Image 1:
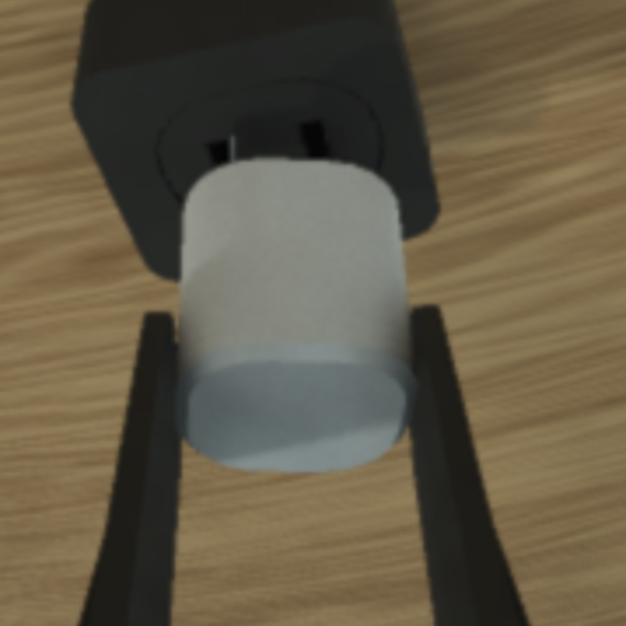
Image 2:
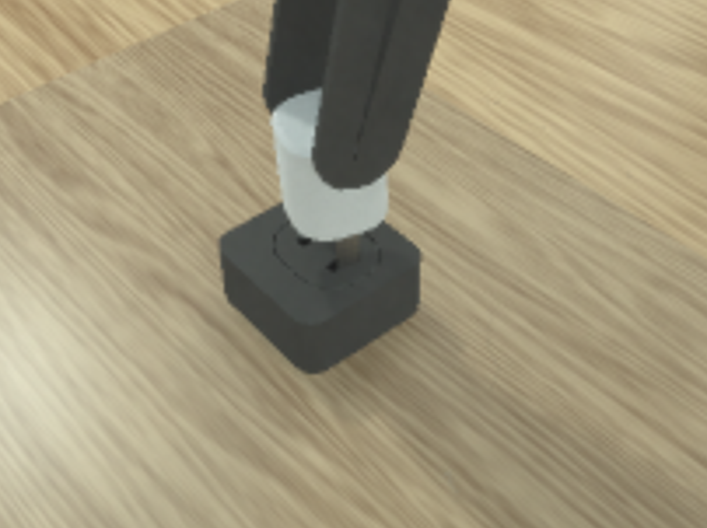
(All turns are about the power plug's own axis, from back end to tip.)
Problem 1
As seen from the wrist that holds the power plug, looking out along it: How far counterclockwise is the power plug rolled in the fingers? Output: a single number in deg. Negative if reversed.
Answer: -6
